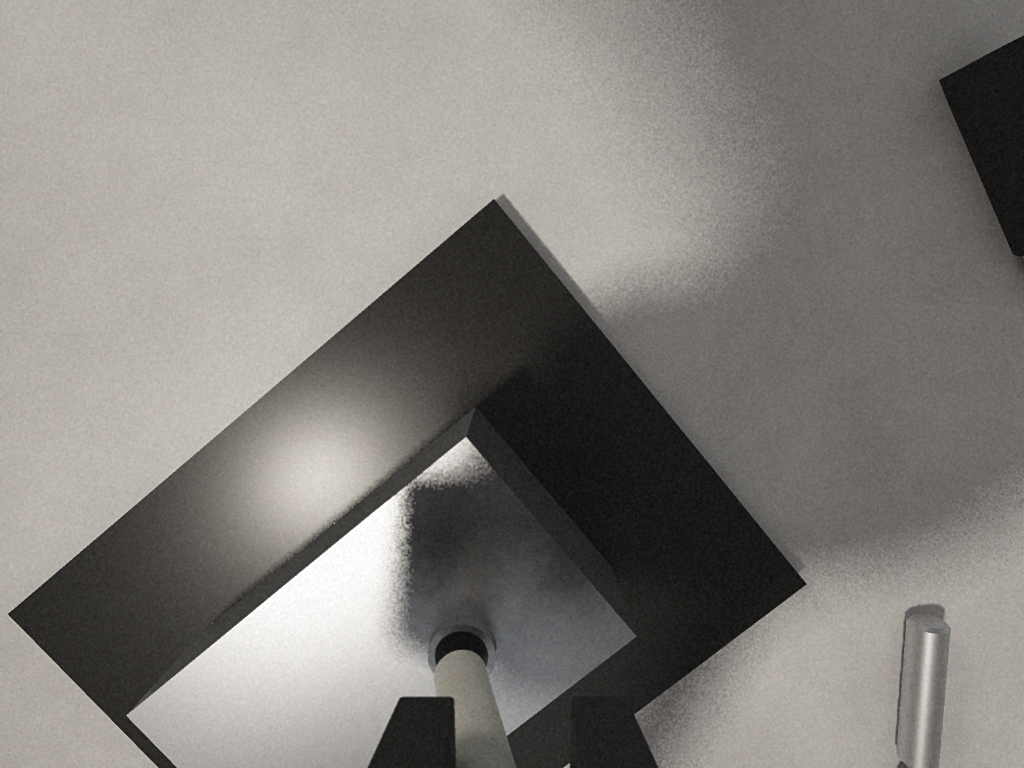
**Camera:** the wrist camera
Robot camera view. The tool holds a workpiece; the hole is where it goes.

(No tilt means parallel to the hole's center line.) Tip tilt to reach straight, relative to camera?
3° toward the camera.

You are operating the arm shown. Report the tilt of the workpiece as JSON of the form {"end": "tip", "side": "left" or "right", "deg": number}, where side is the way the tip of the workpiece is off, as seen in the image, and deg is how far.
{"end": "tip", "side": "left", "deg": 11}
